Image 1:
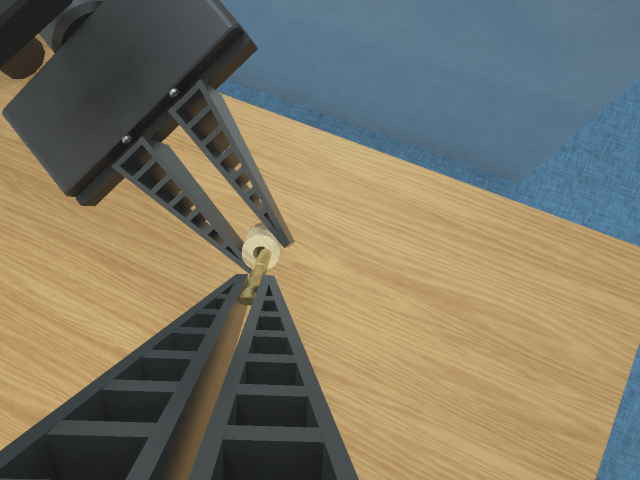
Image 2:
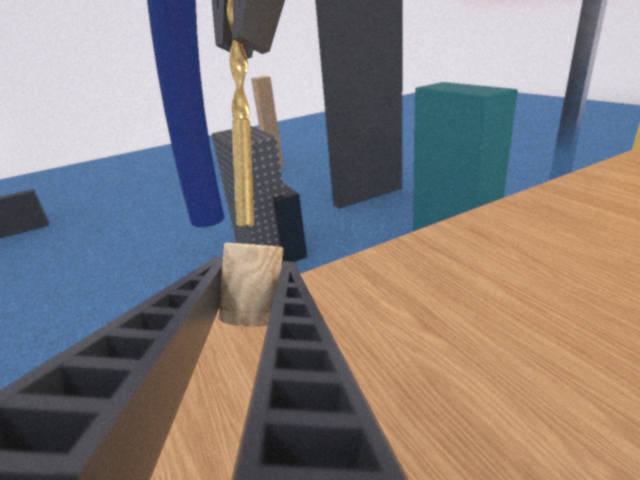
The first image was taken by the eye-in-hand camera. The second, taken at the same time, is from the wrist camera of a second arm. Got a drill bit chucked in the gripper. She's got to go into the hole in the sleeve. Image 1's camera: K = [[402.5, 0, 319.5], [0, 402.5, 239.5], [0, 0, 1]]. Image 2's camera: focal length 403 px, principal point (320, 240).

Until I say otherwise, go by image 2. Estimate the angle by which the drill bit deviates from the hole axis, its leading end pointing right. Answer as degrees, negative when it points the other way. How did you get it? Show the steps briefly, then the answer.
Leading end at (245, 225)
50 mm back along its center line: (238, 60)
If it were straight, that would be at (257, 69)
The difference has a component of 19.2 px left
At about 3.3 px/mm, that's 19.2 / 3.3 = 5.8 mm
Its tail end leans asin(5.8 / 50) = 7° that way, so its leading end points right
Final answer: 7
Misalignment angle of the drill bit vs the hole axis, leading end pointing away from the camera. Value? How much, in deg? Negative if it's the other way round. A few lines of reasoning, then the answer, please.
If it were straight, the drill bit would be seen about 92° from end-on
It's seen about 85° from end-on
Its tail end leans 92 - 85 = 7° towards the camera, so its leading end points away from the camera
Final answer: 7
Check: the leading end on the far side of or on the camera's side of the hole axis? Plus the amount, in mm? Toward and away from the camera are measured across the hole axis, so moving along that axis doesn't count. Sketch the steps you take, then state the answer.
Image 2: leading end at (245, 225), hole at (253, 245)
Image 1: leading end at (265, 254), hole at (260, 253)
Let g be the gap along the axis, d the offset away from image 2's camera, and s the offset to the right in image 2
s ≈ -3.2 mm
In image 2 it looks 5.9 mm out along the axis: 1.0 g + 0.02 d = 5.9
In image 1 it looks 2.3 mm across the axis (right is positive): 0.88 d - 0.47 s = 2.3
Solving: g = 5.9 mm, d = 0.9 mm
Final answer: far side, 0.9 mm
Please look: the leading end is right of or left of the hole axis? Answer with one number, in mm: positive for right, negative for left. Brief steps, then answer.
Leading end at (245, 225), hole at (253, 245)
Gap along the axis ≈ 5.9 mm
Pushed straight in, it lands at (243, 244)
Its miss has a component of 10.2 px left
Scale that way ≈ 3.21 px/mm
Offset = 10.2 / 3.21 = 3.2 mm
Final answer: -3.2
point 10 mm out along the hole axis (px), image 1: (259, 261)
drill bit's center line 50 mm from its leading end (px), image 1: (255, 281)
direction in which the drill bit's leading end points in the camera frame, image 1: [-0.06, -0.15, 0.99]
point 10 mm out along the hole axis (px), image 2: (256, 213)
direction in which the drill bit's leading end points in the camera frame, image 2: [0.02, 0.99, 0.12]
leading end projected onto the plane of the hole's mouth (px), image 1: (266, 250)
